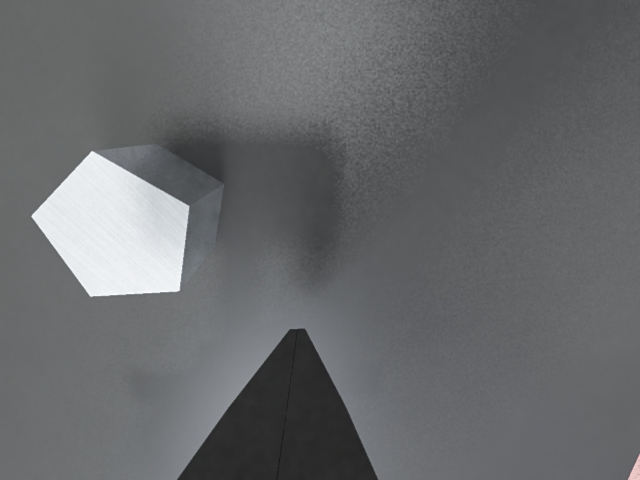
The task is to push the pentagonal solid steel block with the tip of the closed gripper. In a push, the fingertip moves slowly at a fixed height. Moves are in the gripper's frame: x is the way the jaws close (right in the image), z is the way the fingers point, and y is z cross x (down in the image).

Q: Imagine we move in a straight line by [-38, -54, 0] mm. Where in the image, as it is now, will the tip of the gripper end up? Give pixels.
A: [196, 225]

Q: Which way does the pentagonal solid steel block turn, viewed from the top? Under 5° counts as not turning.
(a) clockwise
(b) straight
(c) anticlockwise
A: c
